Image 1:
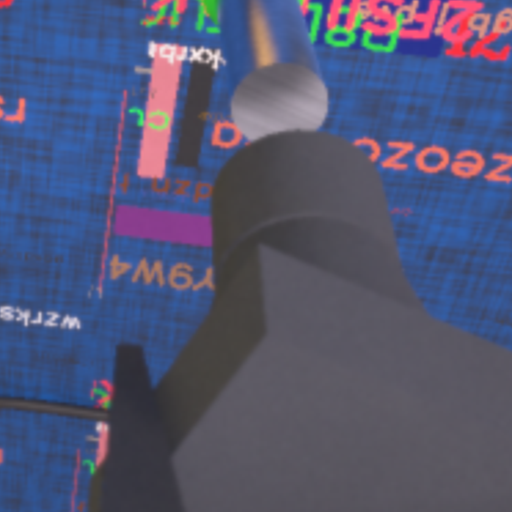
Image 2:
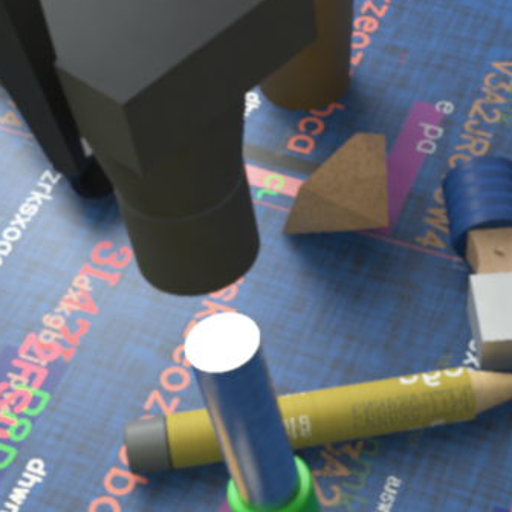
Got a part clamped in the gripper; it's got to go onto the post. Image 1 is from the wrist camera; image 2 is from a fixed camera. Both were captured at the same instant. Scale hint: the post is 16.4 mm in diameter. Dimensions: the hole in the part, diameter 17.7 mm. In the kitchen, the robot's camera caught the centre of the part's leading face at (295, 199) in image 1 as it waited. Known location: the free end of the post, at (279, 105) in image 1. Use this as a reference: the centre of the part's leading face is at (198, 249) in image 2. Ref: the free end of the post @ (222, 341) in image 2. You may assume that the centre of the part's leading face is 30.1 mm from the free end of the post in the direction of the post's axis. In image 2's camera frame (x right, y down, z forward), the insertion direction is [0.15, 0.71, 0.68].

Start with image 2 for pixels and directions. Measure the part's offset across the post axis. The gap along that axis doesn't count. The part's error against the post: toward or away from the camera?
Toward

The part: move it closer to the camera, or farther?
Farther

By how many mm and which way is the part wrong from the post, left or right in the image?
1.3 mm right

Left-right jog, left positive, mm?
1.3 mm

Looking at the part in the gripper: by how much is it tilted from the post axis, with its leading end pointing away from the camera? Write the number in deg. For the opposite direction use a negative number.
3.5

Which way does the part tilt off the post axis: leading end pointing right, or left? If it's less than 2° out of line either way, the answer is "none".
left

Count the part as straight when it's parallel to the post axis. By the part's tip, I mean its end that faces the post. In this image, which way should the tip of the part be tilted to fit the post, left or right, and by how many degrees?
Right, 2.5 degrees
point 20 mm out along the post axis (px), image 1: (291, 159)
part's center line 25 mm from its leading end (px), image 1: (308, 298)
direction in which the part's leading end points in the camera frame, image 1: [0.16, -0.57, 0.80]
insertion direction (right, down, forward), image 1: [0.14, -0.51, 0.85]
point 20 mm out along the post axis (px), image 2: (202, 281)
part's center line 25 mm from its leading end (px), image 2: (177, 163)
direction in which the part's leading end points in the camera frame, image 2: [0.09, 0.69, 0.72]
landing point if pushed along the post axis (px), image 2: (228, 343)
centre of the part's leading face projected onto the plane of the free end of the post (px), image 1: (277, 114)
